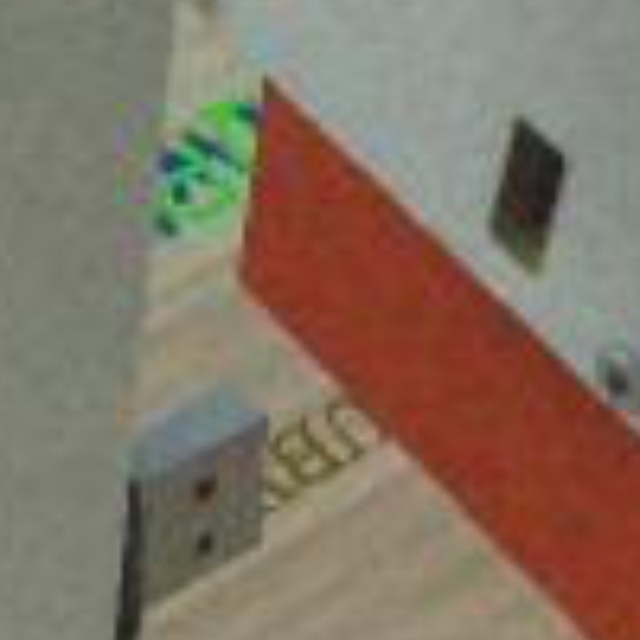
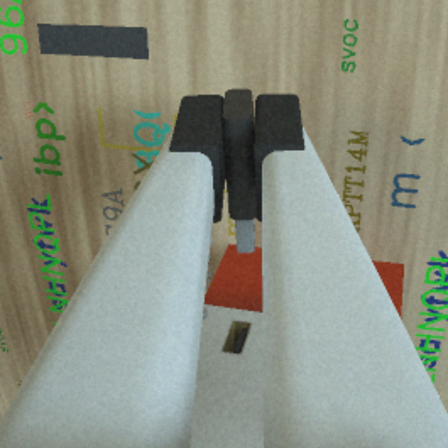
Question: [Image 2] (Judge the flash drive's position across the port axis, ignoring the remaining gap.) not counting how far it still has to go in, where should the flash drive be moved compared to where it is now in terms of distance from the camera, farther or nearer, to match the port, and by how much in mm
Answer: nearer, 12.4 mm
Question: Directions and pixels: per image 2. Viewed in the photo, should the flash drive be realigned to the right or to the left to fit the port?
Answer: Left
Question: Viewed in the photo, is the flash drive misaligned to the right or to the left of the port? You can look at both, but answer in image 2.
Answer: Right
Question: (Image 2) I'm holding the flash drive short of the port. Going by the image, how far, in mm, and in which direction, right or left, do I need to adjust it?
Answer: 3.2 mm, left
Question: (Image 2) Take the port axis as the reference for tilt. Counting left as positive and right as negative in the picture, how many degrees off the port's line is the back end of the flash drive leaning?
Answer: 2.2°
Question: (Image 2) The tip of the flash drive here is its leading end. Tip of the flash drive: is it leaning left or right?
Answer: Right.
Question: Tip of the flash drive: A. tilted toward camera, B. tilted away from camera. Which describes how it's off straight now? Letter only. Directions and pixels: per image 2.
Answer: B
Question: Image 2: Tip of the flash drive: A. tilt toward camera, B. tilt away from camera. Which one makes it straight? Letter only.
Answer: A
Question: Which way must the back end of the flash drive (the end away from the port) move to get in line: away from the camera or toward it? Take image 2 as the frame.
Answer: Away from the camera
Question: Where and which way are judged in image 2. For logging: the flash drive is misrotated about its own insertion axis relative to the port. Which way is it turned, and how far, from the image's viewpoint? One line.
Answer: counterclockwise 12.3 degrees
